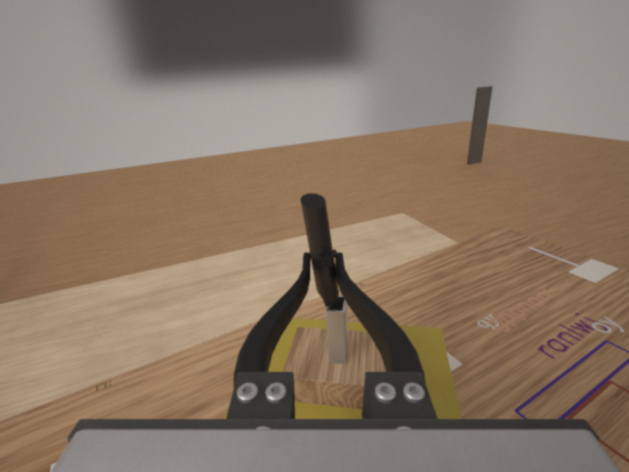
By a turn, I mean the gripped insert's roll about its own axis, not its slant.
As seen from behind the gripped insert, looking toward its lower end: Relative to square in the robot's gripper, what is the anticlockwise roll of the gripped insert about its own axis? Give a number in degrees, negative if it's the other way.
13
